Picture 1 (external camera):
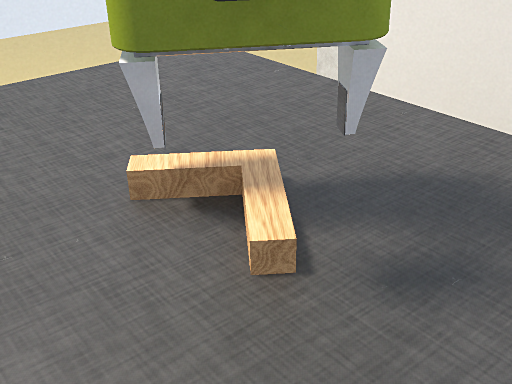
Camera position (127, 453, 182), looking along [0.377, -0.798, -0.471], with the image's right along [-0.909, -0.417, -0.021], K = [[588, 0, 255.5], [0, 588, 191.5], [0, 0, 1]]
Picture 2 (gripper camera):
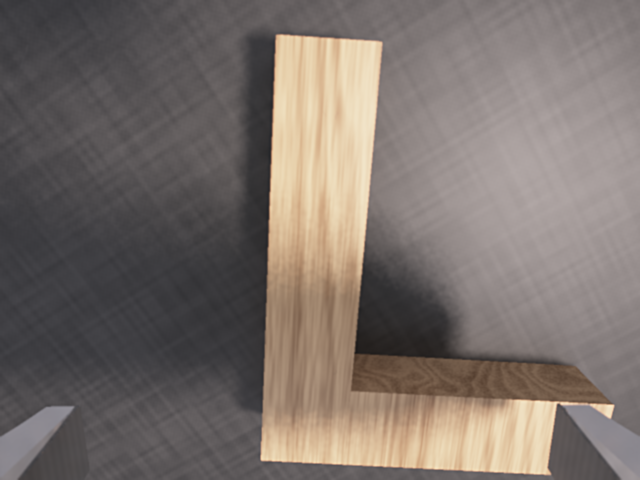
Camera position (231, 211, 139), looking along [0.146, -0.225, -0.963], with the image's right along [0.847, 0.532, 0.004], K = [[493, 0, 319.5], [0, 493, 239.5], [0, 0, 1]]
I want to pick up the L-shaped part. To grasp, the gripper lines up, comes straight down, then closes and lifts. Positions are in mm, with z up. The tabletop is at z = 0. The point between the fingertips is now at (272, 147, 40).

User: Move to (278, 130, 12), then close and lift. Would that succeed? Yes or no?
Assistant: No

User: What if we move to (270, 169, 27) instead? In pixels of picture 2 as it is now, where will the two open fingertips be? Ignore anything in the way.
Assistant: (142, 335) and (578, 333)

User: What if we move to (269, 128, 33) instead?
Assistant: (57, 467) and (483, 465)

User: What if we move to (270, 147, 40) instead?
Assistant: (79, 435) and (546, 433)
